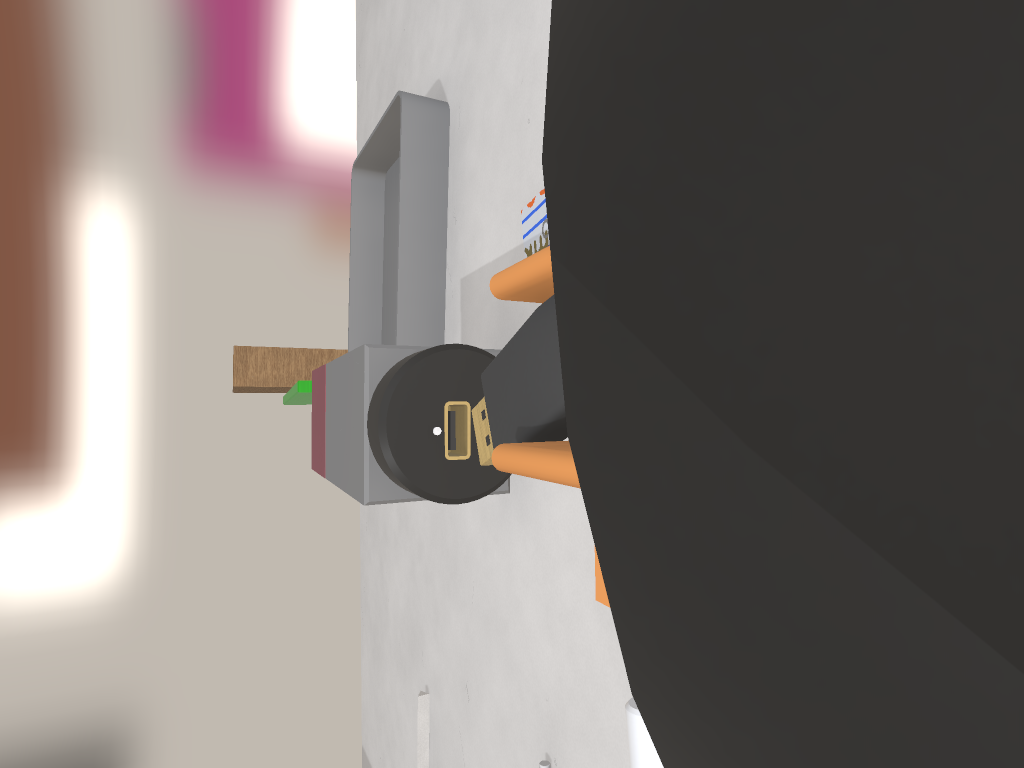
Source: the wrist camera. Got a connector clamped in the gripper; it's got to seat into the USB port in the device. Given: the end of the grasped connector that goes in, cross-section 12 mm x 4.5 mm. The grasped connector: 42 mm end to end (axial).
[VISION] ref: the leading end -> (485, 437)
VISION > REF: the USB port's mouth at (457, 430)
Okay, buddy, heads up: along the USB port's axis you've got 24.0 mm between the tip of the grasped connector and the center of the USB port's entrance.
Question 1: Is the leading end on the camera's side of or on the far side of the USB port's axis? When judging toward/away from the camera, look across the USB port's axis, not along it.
camera's side

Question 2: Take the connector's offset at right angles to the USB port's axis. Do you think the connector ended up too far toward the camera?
Yes
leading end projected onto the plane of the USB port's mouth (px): (445, 433)
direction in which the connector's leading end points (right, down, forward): [-0.41, 0.42, 0.81]

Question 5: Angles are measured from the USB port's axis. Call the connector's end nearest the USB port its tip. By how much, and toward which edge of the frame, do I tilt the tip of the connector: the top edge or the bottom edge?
22° toward the top edge

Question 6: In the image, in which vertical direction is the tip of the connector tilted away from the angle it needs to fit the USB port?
Down
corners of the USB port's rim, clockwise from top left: (447, 404), (467, 404), (467, 455), (448, 456)
